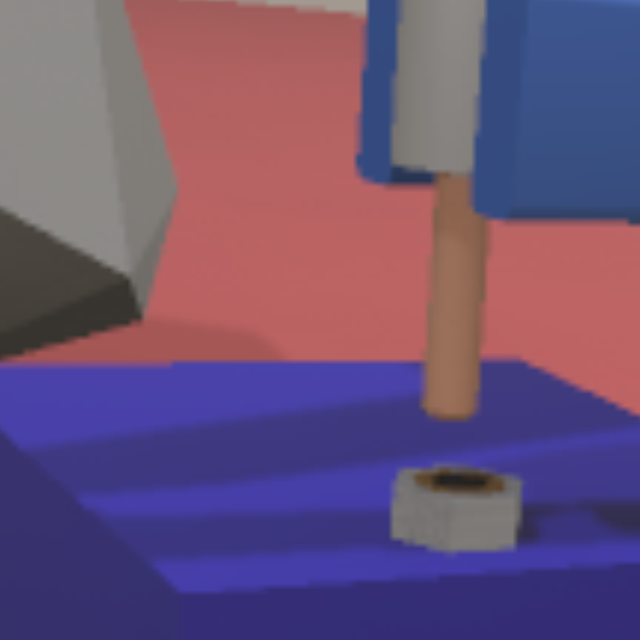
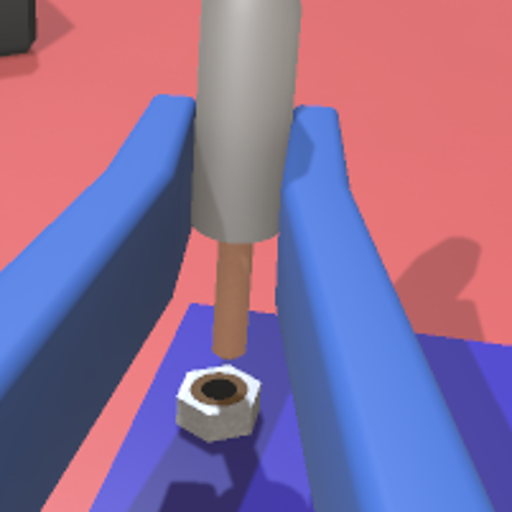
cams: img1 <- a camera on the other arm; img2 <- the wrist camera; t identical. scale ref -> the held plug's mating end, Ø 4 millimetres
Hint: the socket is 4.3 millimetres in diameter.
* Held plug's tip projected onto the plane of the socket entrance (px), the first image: (443, 479)
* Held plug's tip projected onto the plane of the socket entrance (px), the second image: (227, 386)
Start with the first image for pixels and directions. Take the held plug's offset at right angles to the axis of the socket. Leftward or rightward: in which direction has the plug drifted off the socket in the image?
Leftward
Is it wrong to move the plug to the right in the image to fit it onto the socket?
No
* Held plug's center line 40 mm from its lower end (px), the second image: (249, 38)
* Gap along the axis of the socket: 4.7 mm
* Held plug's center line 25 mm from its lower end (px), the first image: (471, 67)
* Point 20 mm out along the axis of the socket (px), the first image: (481, 209)
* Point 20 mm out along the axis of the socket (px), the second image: (223, 243)
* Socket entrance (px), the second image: (219, 389)
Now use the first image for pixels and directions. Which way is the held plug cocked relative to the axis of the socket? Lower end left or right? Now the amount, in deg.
Right, 1 degree
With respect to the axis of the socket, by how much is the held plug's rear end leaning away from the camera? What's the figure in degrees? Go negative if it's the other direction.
+1
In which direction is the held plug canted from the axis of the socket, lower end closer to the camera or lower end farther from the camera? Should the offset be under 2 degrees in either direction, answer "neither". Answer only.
neither
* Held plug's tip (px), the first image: (448, 416)
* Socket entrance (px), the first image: (459, 482)
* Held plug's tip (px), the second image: (228, 353)
